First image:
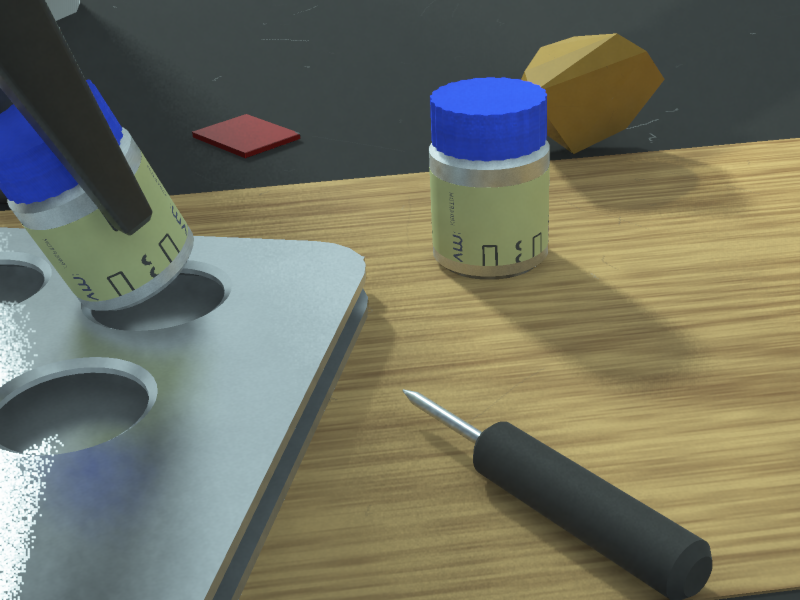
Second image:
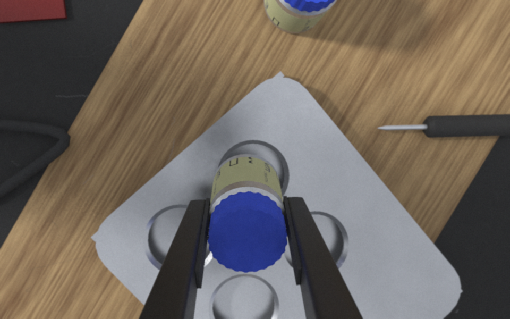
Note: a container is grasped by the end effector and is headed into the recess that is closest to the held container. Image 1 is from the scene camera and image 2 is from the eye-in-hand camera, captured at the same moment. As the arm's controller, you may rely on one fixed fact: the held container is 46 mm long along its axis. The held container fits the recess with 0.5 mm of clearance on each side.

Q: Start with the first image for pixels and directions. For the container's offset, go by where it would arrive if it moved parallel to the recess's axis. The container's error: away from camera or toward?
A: Away from the camera.

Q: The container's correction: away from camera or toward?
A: Toward the camera.

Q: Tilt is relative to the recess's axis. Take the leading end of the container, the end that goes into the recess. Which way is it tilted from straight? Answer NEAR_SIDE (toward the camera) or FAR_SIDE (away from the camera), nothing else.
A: FAR_SIDE

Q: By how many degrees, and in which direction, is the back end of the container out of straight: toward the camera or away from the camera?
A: 6°, toward the camera

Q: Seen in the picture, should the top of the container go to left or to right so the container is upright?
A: right

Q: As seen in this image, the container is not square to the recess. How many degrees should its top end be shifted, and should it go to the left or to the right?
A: 21 degrees, to the right

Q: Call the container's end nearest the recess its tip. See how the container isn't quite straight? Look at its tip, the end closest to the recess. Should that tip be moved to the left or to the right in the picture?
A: Left

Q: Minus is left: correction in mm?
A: 3.2 mm

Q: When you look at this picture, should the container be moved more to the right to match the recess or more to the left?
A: right

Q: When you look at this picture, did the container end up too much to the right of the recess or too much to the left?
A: left
